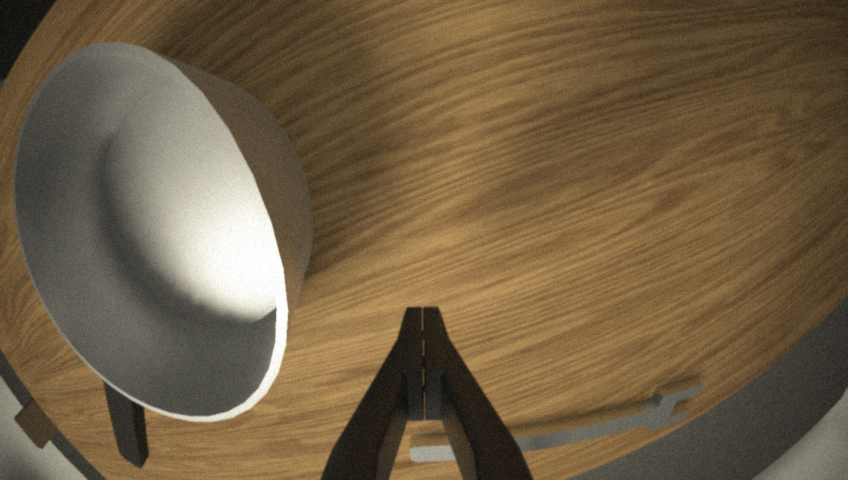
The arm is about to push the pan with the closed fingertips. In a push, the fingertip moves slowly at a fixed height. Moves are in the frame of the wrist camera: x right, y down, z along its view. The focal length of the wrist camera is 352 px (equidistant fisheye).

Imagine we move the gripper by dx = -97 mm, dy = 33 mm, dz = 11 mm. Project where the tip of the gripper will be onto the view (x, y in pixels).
[216, 381]

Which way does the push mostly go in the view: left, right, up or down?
left

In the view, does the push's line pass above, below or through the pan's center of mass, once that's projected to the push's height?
Below it

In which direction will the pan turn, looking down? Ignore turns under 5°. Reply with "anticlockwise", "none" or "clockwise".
clockwise

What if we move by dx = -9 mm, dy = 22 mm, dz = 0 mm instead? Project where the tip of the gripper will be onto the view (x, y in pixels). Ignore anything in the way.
[400, 385]

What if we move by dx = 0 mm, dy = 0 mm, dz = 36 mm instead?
[423, 311]

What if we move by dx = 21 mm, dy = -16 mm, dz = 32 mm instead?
[469, 278]
